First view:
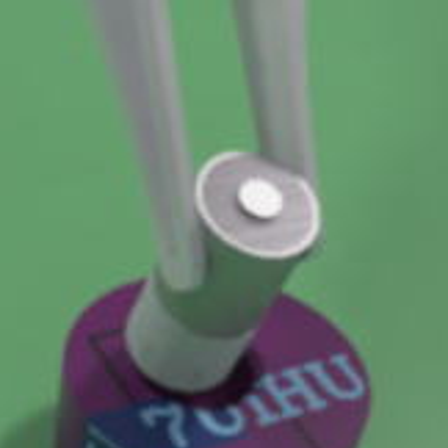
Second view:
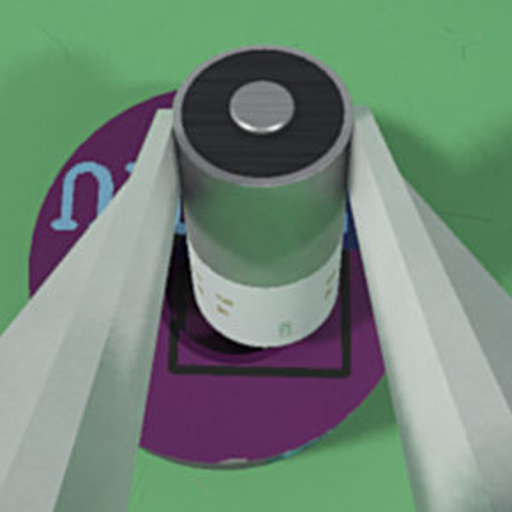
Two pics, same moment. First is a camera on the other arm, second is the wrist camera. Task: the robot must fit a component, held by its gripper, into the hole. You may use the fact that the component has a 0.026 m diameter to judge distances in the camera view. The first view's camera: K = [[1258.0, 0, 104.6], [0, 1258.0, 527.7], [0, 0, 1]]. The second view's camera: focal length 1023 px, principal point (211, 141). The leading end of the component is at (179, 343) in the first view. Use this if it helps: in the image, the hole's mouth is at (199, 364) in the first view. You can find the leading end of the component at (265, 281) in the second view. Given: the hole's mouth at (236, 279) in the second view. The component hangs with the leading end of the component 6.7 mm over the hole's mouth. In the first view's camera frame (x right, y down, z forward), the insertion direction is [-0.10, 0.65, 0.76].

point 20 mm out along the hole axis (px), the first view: (213, 297)
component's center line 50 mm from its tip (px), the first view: (258, 202)
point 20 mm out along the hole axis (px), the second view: (235, 254)
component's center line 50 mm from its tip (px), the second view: (262, 110)
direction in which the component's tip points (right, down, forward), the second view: [0.05, 0.60, 0.80]
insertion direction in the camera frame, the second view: [0.03, 0.34, 0.94]
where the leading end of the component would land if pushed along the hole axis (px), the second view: (265, 289)
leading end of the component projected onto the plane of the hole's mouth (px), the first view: (175, 364)
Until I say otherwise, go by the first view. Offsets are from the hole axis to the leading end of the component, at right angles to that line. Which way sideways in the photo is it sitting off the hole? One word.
left
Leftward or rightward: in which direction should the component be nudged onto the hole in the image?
Rightward
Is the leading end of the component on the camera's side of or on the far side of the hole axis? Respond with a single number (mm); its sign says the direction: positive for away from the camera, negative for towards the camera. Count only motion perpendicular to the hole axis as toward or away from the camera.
-2
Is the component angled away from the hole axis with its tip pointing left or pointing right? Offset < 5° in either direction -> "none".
left
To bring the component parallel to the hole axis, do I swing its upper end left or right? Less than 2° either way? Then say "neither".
left
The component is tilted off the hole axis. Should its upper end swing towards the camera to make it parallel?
no
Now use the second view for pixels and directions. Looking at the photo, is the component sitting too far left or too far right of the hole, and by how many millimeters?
Too far right, 5 mm
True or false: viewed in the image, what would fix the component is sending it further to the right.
False
